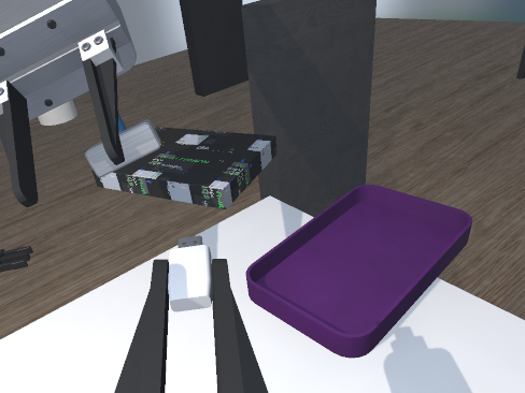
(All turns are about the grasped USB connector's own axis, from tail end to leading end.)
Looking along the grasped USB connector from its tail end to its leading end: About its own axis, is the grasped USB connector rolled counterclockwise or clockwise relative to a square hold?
counterclockwise
